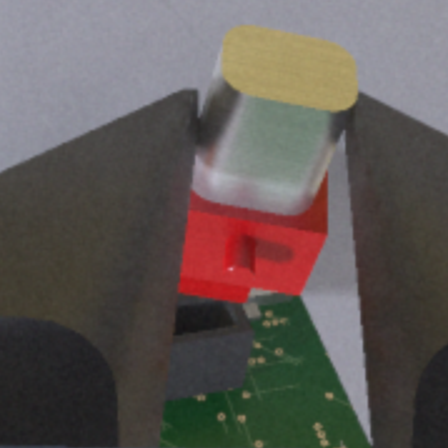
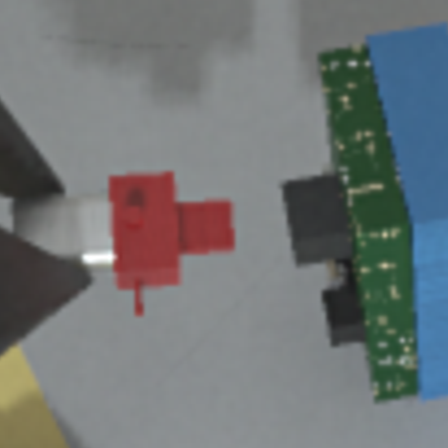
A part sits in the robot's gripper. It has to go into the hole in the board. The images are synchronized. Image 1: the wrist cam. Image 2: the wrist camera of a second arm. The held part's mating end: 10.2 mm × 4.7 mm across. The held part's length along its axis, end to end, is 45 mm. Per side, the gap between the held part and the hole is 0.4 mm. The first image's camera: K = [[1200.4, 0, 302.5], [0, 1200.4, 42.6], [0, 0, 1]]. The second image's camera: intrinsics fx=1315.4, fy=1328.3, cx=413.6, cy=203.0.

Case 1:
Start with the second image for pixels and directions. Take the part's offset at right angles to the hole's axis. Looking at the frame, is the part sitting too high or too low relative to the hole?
Too high
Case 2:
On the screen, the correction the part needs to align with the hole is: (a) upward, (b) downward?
(b) downward
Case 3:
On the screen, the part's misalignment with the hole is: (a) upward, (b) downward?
(a) upward
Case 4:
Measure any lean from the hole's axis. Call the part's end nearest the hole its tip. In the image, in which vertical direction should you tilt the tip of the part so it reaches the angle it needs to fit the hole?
Up
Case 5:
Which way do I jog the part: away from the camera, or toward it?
away
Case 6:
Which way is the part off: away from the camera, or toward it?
toward
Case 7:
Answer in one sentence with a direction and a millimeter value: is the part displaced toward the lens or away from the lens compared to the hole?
It is displaced 4 mm toward the lens.
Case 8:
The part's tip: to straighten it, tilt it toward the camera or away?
Toward, by 6°.
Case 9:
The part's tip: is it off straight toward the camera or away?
Away, by 6°.
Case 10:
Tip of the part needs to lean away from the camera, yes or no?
No
